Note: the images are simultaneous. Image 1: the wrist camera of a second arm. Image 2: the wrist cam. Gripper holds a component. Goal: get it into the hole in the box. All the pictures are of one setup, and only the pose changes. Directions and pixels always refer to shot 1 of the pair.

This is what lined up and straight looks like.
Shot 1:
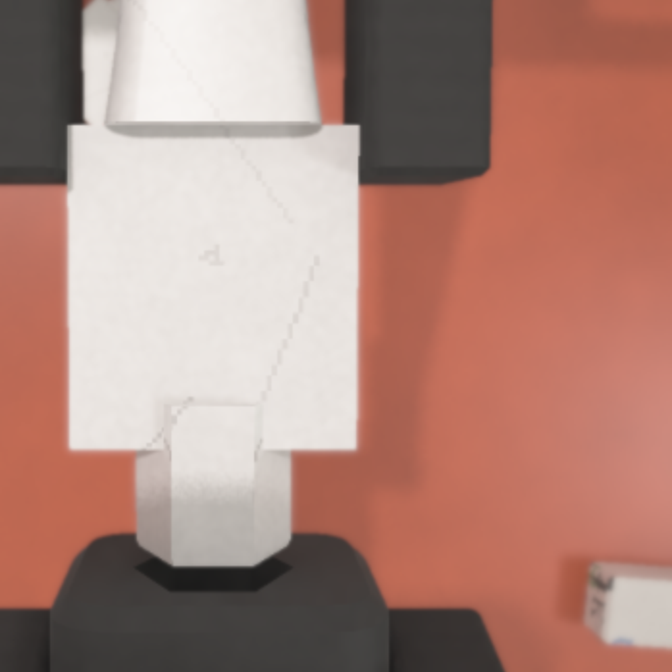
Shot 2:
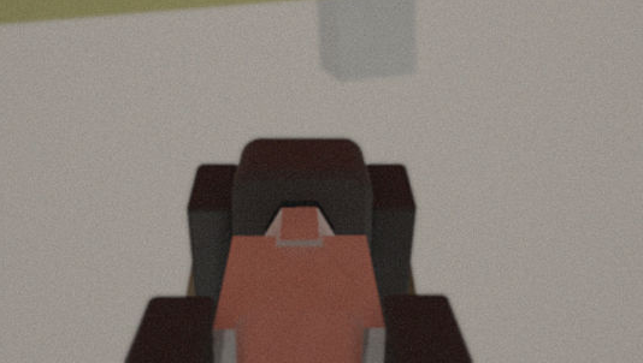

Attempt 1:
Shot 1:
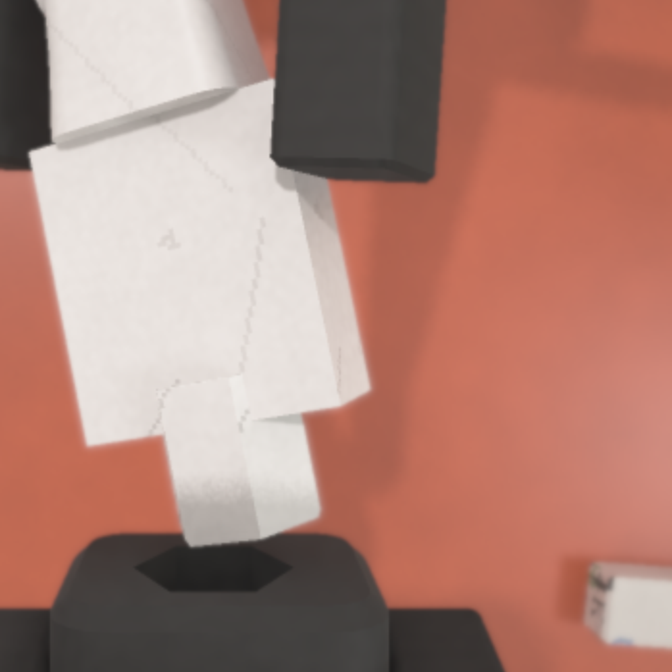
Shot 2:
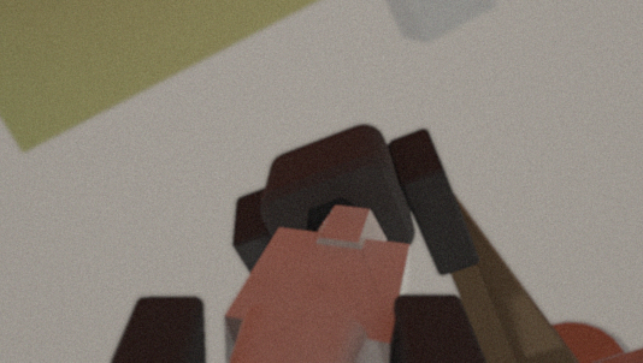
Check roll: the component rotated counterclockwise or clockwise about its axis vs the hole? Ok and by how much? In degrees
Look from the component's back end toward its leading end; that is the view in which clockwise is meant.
Clockwise, 23.1°

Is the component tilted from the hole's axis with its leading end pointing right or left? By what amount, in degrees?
Right, 11.5°

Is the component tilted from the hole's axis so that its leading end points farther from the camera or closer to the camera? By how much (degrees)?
Closer, 4.8°

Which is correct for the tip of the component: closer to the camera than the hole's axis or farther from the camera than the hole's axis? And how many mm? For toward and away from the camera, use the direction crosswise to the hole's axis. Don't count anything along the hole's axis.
Closer, 0.1 mm

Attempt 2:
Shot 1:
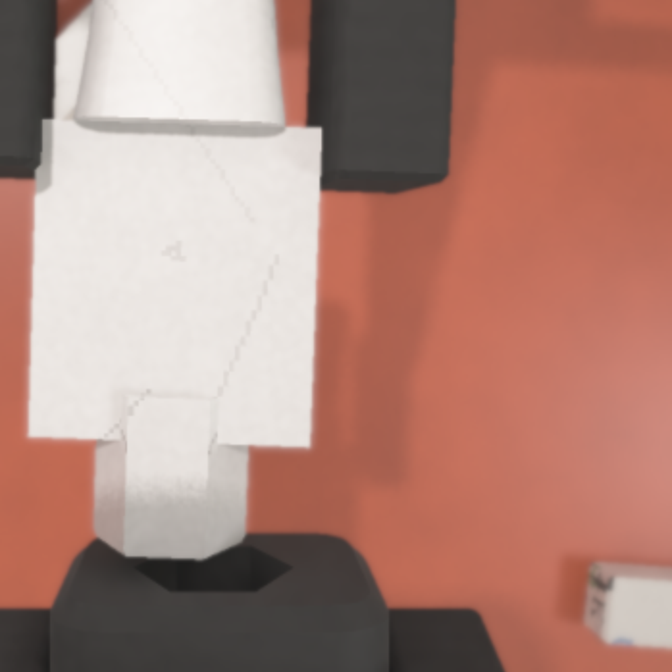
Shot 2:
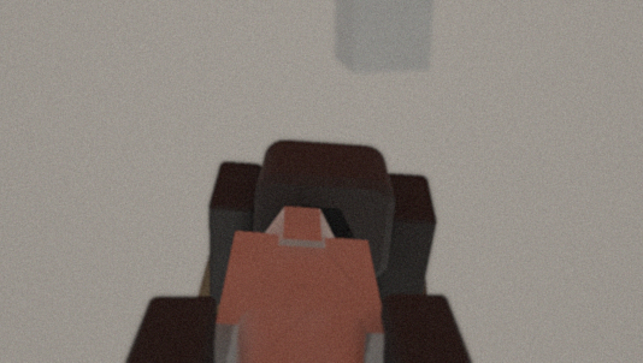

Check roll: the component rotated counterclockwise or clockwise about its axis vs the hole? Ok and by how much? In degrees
Clockwise, 1.2°

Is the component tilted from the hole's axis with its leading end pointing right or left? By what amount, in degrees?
Left, 2.0°

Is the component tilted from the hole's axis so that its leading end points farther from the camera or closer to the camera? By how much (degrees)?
Closer, 1.2°

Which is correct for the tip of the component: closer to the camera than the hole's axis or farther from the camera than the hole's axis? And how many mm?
Farther, 1.0 mm
